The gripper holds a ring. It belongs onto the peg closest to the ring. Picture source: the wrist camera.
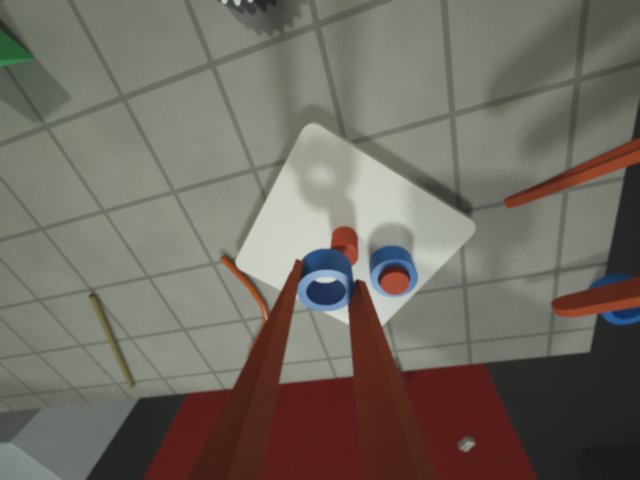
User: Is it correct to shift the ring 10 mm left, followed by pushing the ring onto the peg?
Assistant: Not yet. That move goes the wrong way. Tilt the ring's rear end 6.0 deg left and 5.5 deg to the near side, pivoting on its leading end. Move the ring 10 mm right. Then slide it straight on.
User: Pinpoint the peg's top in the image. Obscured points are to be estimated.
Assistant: (343, 256)
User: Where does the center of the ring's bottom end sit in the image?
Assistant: (325, 269)
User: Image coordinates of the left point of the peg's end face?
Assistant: (329, 254)
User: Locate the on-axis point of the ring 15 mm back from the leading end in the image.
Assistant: (325, 288)
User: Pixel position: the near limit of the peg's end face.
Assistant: (345, 243)
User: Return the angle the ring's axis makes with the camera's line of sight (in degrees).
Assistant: 40.7 deg
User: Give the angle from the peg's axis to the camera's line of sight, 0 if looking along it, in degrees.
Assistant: 32.2 deg
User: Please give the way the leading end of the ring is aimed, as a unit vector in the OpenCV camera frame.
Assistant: [-0.01, -0.57, 0.82]
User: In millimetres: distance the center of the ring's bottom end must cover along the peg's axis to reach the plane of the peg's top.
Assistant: 14 mm
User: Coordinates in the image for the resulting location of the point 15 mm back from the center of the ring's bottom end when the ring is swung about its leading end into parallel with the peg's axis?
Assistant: (322, 286)
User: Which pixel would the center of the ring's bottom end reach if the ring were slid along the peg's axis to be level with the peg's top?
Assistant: (327, 255)
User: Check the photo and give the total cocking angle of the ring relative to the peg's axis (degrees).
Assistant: 8.1 deg
